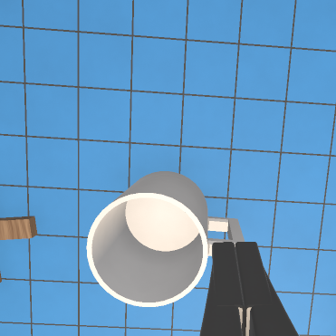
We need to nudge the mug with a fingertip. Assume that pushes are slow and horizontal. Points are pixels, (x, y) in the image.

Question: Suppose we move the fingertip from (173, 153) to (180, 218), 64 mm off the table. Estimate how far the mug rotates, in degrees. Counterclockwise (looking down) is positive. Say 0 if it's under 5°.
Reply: -8
